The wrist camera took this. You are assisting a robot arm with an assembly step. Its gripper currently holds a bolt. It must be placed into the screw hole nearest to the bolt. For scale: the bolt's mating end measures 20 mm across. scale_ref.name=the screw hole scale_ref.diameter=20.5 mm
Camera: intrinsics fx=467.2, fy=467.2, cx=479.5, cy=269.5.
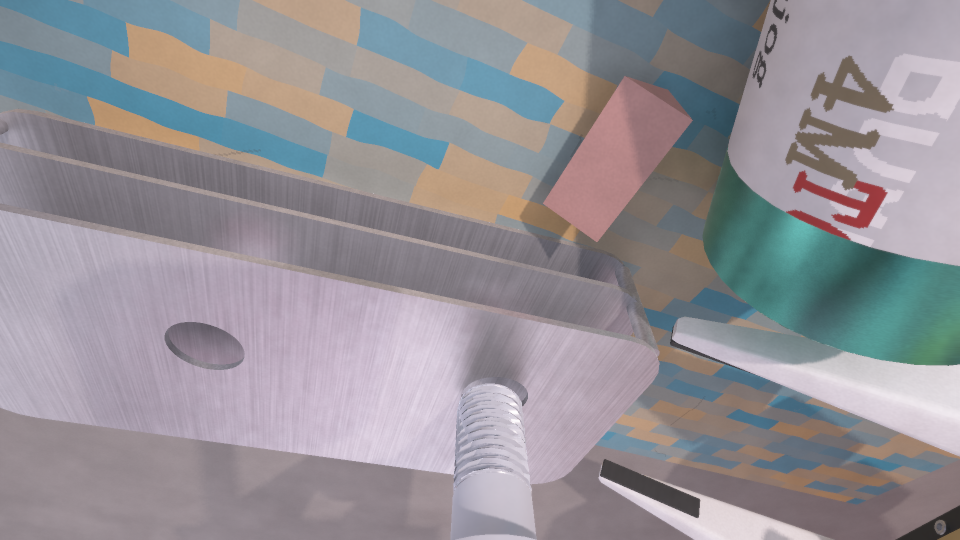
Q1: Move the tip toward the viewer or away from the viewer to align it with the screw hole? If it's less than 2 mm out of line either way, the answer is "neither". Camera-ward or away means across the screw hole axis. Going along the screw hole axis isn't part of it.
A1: neither
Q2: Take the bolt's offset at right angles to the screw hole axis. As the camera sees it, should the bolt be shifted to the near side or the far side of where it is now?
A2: the near side
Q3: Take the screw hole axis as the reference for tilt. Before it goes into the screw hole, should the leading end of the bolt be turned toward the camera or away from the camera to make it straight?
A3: toward
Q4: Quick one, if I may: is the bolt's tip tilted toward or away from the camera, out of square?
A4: Away
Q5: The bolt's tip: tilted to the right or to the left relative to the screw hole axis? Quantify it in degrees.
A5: Left, 0.5°
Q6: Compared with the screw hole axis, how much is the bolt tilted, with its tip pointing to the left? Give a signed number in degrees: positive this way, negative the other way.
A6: 0.5
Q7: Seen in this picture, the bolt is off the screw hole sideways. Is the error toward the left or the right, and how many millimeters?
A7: Toward the left, 2 mm
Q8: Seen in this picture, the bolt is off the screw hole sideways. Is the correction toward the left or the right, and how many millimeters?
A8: Toward the right, 2 mm
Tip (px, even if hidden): (489, 406)
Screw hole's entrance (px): (494, 396)
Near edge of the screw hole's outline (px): (494, 377)
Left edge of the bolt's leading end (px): (460, 407)
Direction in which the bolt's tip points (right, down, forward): [0.00, -0.46, 0.89]
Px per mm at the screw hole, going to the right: 3.3
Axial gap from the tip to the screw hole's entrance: 2 mm
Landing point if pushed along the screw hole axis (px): (489, 399)
